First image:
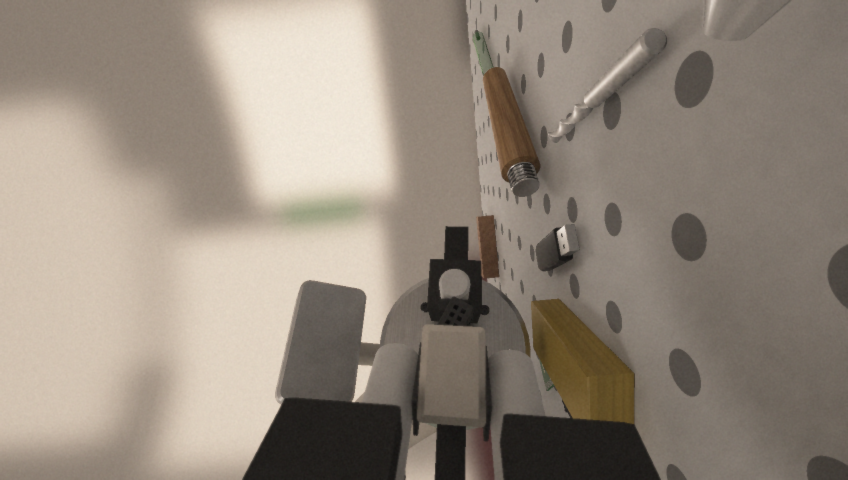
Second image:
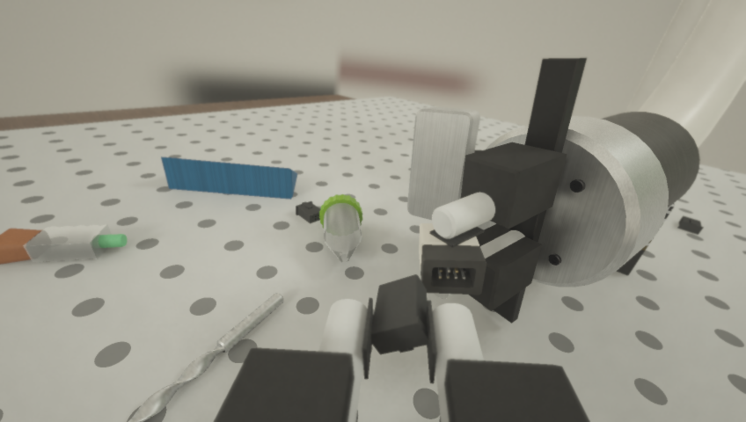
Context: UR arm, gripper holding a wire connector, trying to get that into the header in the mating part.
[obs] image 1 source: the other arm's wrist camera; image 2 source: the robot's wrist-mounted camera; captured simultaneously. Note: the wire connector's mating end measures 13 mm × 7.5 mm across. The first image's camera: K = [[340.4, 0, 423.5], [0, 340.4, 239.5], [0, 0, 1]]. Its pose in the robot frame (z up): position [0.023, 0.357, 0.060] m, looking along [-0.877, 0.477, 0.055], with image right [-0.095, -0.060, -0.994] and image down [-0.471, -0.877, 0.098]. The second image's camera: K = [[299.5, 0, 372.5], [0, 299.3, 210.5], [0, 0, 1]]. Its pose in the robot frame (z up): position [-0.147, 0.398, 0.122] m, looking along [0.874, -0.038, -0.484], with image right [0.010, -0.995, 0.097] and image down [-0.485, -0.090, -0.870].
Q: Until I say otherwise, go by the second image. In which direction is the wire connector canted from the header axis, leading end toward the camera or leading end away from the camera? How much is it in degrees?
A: toward, 1.4°
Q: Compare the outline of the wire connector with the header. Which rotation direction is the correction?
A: Clockwise
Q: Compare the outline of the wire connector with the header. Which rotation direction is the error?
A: Counterclockwise
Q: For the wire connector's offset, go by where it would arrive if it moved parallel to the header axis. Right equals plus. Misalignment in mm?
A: -15.7 mm
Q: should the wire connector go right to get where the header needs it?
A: yes
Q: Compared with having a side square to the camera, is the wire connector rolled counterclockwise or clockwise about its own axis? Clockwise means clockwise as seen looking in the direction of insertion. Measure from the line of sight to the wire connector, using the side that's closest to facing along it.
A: counterclockwise
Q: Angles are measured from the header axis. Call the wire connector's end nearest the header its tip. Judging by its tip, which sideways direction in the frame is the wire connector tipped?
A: Right
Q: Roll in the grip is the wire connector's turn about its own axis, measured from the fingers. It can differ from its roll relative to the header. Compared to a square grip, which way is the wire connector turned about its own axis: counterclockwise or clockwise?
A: counterclockwise
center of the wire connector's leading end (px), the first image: (453, 320)
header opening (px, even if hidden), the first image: (452, 376)
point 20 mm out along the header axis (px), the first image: (452, 378)
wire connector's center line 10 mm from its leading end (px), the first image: (454, 324)
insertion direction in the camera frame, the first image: [-0.07, -0.40, -0.91]
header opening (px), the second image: (453, 277)
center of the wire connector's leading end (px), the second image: (402, 287)
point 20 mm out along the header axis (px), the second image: (464, 329)
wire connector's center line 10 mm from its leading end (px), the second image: (400, 313)
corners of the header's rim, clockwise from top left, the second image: (432, 267), (476, 268), (473, 288), (430, 286)
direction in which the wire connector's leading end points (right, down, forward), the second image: [0.15, -0.49, 0.86]
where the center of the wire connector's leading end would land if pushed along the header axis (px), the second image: (402, 275)
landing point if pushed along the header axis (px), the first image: (453, 316)
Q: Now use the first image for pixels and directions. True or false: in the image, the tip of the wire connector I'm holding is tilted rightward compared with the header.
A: False
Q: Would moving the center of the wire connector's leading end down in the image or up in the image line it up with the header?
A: down
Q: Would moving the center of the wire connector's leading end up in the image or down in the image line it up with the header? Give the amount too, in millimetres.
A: down, 15.8 mm
